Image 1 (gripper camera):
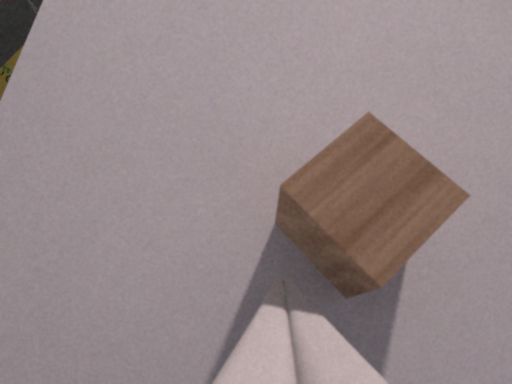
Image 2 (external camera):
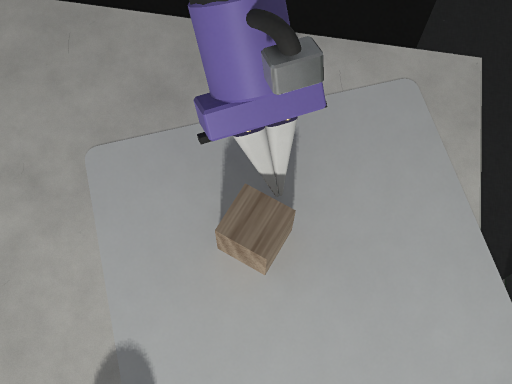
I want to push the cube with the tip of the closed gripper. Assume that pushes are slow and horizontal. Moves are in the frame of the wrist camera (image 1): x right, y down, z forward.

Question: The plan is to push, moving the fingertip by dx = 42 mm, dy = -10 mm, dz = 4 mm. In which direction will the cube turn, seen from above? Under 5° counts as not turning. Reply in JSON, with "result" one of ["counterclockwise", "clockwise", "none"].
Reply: {"result": "counterclockwise"}

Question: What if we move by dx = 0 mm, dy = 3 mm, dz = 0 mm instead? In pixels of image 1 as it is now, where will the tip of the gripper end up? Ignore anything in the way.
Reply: [283, 286]

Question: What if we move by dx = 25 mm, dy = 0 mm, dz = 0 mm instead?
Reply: [341, 280]

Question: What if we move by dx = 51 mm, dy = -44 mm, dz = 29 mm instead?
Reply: [378, 179]

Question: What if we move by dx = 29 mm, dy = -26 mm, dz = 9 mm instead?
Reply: [345, 218]

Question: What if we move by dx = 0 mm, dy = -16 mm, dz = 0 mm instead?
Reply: [283, 243]

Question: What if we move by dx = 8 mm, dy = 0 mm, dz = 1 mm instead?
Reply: [302, 280]
